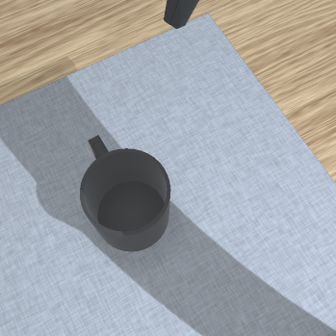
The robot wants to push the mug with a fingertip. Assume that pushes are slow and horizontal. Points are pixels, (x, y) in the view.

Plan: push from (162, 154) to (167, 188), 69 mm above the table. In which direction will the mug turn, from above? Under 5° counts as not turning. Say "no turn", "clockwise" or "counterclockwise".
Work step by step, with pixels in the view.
In the view, it goes mostly down.
The center of mass is at (126, 200). Projected to the push's height, it's at (123, 190).
The push's line passes right of the center of mass.
Pushing down, right of the center of mass, turns it clockwise.
Answer: clockwise
